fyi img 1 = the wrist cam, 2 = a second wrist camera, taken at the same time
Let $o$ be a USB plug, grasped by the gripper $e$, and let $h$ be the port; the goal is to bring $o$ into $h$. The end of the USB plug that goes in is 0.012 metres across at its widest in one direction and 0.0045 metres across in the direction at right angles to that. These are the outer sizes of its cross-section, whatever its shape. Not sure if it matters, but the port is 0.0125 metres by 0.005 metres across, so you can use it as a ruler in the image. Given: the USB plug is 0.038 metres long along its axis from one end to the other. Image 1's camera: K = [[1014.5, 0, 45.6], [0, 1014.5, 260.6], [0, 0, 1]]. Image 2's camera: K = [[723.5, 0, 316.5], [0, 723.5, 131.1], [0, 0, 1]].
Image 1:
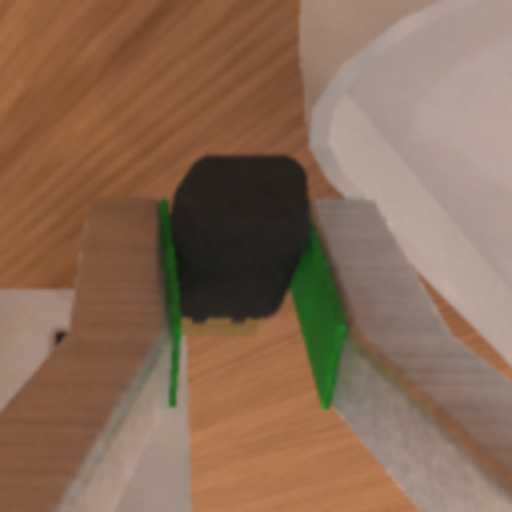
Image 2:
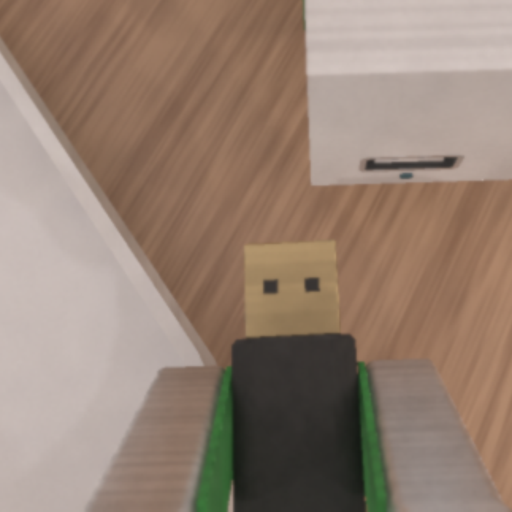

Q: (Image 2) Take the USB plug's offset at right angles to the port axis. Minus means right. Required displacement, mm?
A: -17 mm
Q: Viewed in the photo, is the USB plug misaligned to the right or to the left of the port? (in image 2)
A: Left
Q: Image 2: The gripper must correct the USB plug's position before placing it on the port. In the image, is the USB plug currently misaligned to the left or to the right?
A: To the left
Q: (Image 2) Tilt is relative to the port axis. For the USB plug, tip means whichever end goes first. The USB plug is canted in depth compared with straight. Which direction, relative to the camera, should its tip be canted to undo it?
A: Away from the camera
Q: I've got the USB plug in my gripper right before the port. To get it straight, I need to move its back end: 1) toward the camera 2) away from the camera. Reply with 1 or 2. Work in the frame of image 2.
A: 1
